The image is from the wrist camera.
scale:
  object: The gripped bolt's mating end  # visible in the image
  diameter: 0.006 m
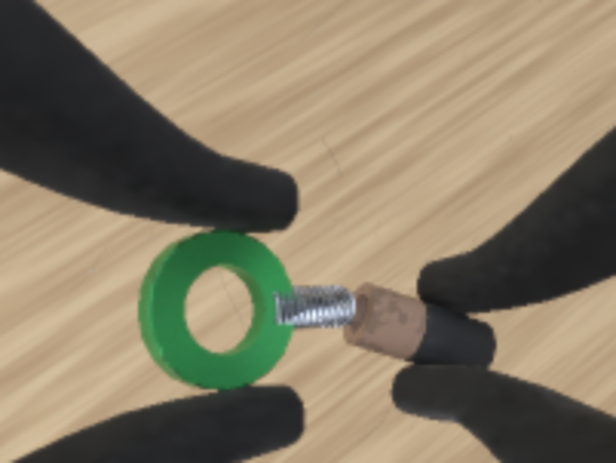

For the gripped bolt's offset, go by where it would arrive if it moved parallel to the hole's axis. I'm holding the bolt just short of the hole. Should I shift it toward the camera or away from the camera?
I should shift it away from the camera.

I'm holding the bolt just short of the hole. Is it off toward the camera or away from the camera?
It's off toward the camera.

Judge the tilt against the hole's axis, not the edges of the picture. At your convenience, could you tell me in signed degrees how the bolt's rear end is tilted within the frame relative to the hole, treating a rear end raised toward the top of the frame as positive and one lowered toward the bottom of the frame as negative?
-16°

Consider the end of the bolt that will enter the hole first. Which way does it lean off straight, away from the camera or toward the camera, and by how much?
Away from the camera, 12°

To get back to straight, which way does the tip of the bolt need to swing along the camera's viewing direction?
Toward the camera
